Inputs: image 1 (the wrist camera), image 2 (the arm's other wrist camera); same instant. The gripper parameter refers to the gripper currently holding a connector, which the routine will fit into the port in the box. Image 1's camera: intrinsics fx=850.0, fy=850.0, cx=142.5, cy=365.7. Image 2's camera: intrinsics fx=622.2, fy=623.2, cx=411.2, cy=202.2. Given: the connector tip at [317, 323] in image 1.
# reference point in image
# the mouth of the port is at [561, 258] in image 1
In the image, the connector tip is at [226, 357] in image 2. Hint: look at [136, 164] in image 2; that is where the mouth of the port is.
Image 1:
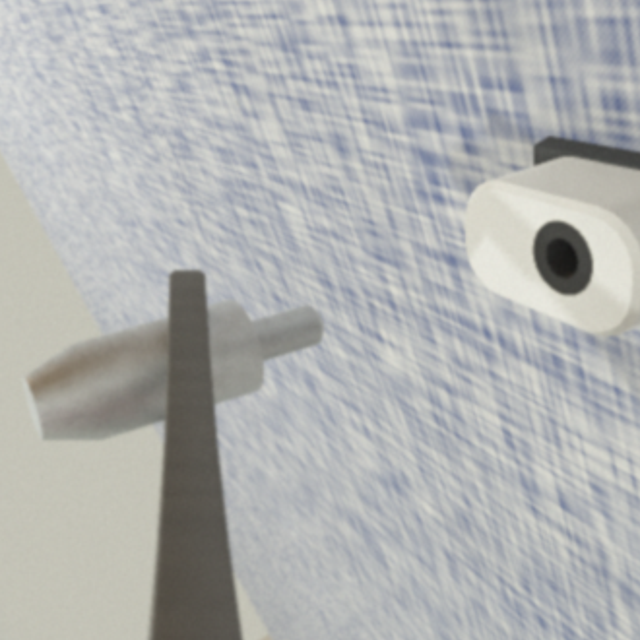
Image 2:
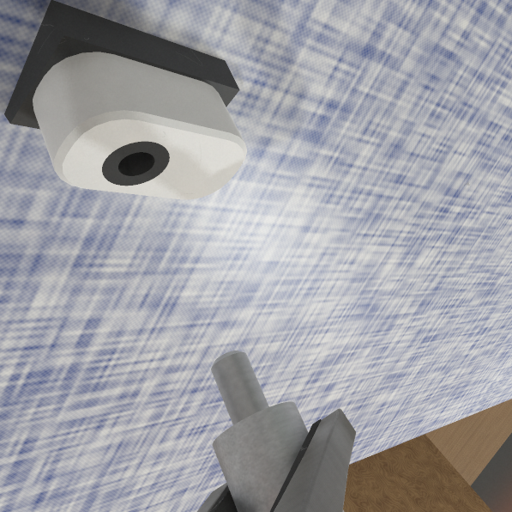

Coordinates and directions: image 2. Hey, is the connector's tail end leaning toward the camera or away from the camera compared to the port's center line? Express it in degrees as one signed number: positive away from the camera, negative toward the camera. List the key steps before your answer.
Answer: If it were straight, the connector would be seen about 69° from end-on
It's seen about 71° from end-on
Its tail end leans 71 - 69 = 2° away from the camera, so its tip points toward the camera
Answer: 2
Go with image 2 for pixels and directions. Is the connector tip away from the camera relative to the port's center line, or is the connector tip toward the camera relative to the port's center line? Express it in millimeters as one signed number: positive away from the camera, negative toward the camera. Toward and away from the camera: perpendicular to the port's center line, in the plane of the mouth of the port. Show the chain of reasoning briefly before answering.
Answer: Image 2: tip at [226, 357], port at [136, 164]
Image 1: tip at [317, 323], port at [561, 258]
Let g be the gap along the axis, d the offset away from image 2's camera, and s the offset to the right in image 2
s ≈ 1.1 mm
In image 2 it looks 31.3 mm out along the axis: 0.78 g + 0.63 d = 31.3
In image 1 it looks -2.7 mm across the axis (down is positive): -0.98 d + 0.21 s = -2.7
Solving: g = 37.7 mm, d = 3.0 mm
Answer: 3.0
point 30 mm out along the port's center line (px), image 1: [380, 322]
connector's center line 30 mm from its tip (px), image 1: [103, 387]
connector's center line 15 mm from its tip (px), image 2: [265, 450]
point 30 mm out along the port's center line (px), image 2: [198, 309]
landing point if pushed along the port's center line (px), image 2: [147, 172]
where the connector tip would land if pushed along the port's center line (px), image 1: [547, 243]
